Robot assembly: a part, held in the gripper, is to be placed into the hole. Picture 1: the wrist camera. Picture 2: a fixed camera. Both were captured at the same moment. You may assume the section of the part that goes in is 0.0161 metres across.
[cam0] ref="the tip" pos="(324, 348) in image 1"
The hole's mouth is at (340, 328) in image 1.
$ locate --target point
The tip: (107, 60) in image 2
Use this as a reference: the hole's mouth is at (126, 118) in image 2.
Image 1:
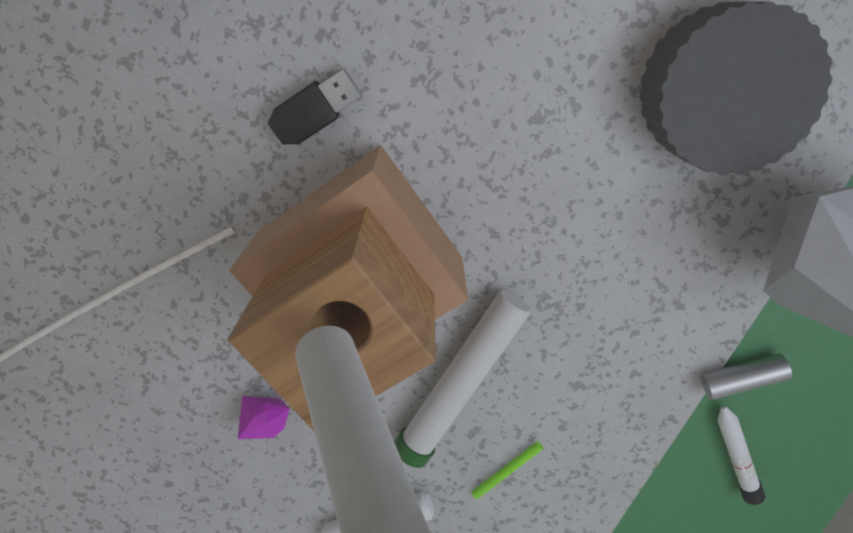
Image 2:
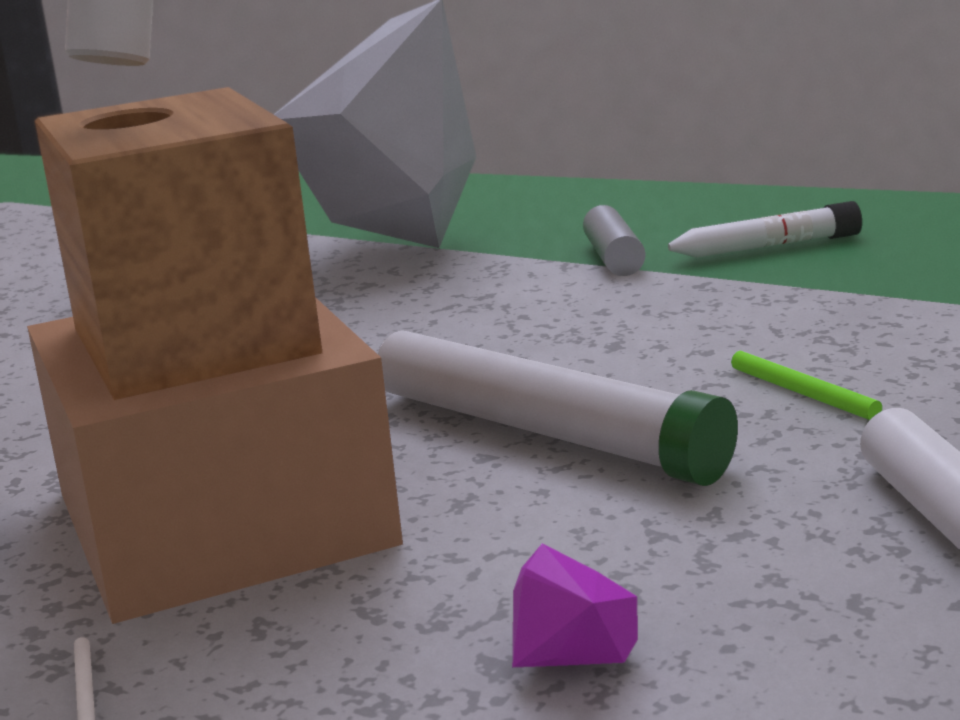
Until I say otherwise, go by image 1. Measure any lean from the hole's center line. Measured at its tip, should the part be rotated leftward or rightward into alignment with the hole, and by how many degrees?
Rightward, 20°

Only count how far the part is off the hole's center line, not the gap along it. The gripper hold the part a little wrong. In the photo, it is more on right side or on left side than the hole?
Left side

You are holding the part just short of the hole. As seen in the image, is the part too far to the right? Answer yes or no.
No
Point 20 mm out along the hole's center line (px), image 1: (331, 365)
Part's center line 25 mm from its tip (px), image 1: (343, 407)
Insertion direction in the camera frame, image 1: [0.00, -0.40, 0.92]
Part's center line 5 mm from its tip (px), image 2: (108, 34)
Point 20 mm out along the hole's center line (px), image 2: (109, 17)
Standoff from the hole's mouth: 12.2 mm
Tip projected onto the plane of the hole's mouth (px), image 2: (117, 121)
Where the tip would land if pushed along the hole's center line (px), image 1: (330, 326)
